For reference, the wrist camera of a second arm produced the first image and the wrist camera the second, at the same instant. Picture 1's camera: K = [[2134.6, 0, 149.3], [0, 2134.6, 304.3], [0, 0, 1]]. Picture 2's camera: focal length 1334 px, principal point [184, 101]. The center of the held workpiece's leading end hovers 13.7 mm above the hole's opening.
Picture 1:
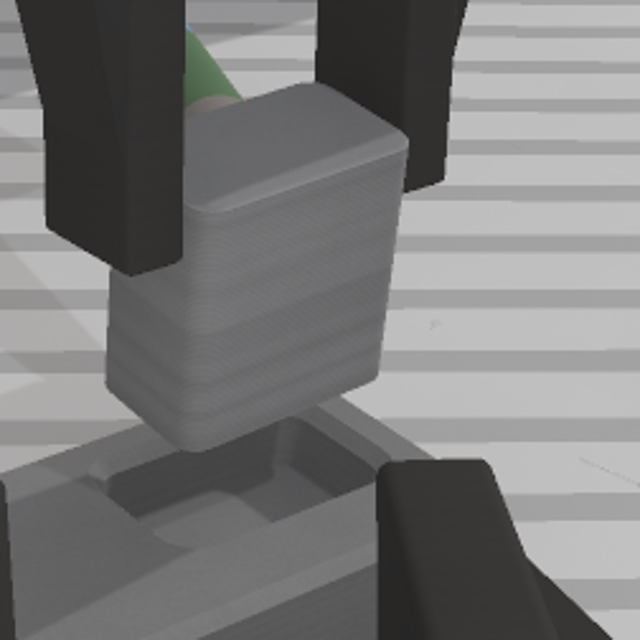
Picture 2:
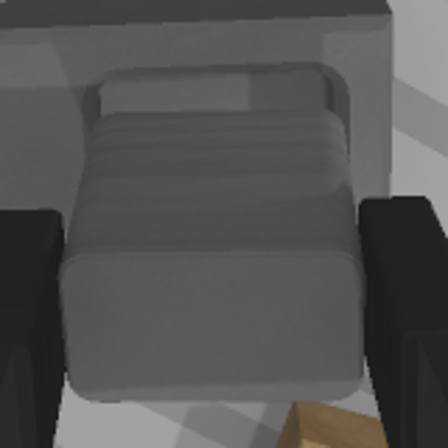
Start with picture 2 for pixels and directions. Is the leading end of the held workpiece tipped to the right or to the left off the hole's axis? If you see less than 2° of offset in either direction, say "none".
right
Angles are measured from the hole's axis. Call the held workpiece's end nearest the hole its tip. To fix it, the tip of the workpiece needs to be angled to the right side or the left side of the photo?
It needs to be angled to the left side.
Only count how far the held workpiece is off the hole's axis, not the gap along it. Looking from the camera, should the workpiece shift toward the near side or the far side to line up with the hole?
Far side
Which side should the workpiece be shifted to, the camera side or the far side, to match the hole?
The far side, 1 mm.
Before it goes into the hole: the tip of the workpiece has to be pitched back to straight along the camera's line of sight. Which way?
Away from the lens
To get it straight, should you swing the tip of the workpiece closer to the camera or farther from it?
farther
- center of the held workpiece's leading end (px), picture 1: [242, 379]
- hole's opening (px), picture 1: [241, 468]
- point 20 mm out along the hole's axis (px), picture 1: [250, 343]
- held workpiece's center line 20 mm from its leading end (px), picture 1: [253, 256]
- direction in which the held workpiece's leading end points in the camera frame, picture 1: [-0.05, 0.83, 0.55]
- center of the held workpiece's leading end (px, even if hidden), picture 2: [219, 176]
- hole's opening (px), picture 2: [216, 146]
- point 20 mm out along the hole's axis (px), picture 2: [219, 202]
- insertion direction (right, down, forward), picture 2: [0.00, -0.35, 0.94]
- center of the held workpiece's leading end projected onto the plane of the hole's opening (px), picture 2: [217, 139]
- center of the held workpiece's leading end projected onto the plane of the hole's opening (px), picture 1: [237, 464]
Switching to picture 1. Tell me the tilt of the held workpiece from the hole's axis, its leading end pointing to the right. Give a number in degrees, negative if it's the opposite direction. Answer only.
-1
